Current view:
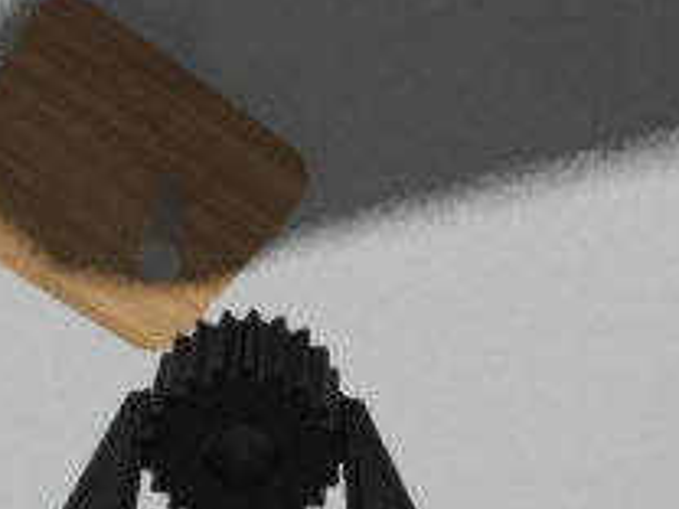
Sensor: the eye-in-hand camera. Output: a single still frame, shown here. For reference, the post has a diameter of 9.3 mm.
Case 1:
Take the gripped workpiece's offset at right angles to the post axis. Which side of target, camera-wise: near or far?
Near.
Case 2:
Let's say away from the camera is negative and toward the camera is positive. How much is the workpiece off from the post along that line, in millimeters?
+22 mm
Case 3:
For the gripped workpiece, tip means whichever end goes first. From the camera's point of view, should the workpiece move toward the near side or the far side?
Toward the far side.
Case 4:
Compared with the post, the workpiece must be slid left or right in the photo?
Left
